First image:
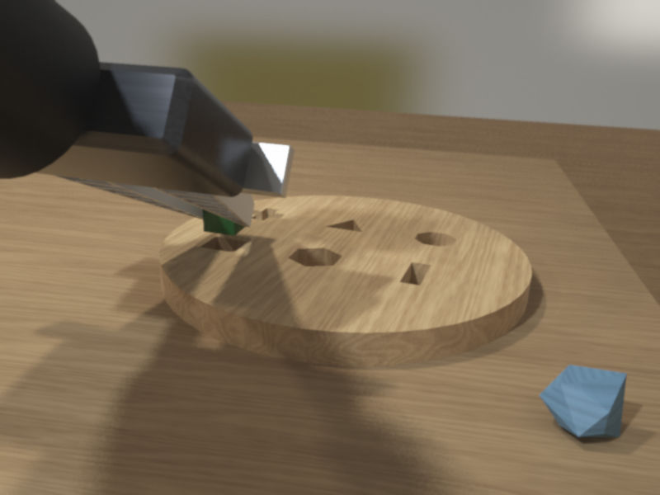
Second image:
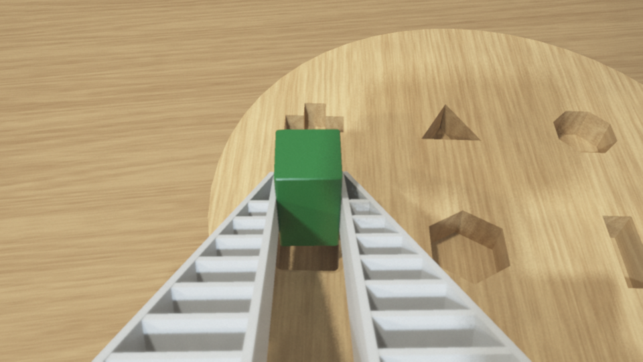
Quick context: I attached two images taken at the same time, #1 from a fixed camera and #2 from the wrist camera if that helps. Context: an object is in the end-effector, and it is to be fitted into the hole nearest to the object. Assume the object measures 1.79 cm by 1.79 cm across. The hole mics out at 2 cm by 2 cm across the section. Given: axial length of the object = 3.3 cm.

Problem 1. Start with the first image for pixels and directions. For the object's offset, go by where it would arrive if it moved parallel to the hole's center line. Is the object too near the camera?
No
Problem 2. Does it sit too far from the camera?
Yes.
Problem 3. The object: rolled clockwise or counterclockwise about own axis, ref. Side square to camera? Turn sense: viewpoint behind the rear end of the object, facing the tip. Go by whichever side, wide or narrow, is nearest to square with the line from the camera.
clockwise
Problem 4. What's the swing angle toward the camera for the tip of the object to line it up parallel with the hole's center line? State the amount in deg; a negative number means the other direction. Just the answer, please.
+1
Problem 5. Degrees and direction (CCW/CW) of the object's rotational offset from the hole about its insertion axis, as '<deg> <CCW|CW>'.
3 CCW
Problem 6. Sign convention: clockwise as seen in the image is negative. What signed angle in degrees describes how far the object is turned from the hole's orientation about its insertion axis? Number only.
3
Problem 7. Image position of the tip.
(226, 228)
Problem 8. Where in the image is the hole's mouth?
(223, 241)
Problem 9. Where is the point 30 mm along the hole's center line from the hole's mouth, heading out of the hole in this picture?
(222, 186)
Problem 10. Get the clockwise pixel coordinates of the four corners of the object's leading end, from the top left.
(202, 231), (217, 221), (248, 224), (234, 236)
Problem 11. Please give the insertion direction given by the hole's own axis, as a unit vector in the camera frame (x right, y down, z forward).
[-0.04, 0.94, 0.35]
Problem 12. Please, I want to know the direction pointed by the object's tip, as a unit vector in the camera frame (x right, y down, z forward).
[-0.03, 0.93, 0.36]
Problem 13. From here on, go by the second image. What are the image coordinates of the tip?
(309, 221)
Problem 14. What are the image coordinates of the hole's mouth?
(308, 240)
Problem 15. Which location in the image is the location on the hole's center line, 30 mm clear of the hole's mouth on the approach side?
(307, 181)
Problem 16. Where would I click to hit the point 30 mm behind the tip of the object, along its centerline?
(308, 160)
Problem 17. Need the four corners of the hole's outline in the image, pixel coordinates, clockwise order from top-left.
(279, 214), (339, 216), (338, 268), (274, 266)
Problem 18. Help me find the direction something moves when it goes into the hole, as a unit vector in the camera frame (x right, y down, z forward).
[-0.01, 0.63, 0.78]
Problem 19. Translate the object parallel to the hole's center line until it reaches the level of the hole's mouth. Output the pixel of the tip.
(309, 234)
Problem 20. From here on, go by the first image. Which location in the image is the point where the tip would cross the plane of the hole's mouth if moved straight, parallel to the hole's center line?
(226, 240)
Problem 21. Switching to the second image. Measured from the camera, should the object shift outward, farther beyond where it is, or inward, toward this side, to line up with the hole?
Inward
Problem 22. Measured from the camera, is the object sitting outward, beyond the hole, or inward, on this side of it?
Outward
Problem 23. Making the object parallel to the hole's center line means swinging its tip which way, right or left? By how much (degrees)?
0°
